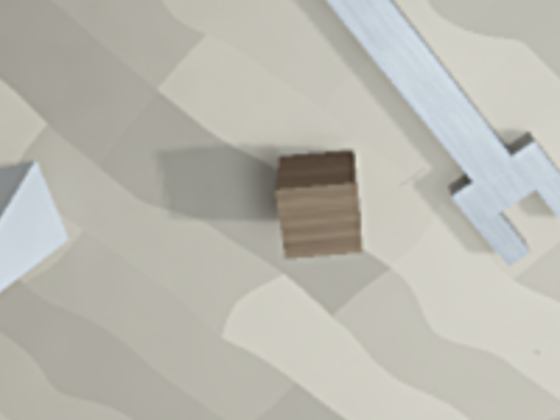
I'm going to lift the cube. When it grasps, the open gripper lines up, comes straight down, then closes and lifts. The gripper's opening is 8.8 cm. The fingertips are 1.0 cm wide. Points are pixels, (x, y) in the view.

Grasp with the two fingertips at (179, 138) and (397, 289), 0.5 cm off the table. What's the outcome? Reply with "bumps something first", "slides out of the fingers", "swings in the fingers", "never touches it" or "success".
slides out of the fingers
